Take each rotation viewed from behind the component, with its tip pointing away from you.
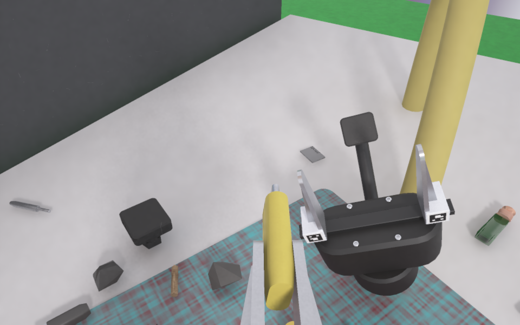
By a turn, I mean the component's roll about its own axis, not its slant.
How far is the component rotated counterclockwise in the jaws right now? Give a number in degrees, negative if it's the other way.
-7
